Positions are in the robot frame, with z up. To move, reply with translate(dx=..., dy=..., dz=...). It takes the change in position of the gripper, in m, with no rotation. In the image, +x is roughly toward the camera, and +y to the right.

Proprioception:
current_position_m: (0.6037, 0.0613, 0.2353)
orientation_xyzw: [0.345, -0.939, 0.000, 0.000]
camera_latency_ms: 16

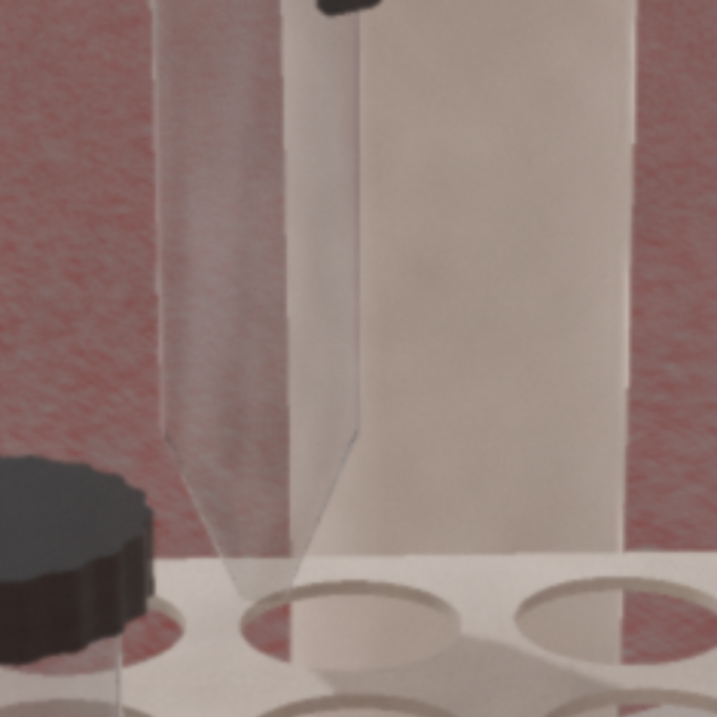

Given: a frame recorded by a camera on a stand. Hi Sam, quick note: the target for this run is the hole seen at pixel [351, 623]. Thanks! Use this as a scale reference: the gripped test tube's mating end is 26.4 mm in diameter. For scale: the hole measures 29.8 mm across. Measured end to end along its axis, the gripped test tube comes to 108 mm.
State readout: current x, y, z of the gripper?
(0.6037, 0.0613, 0.2353)
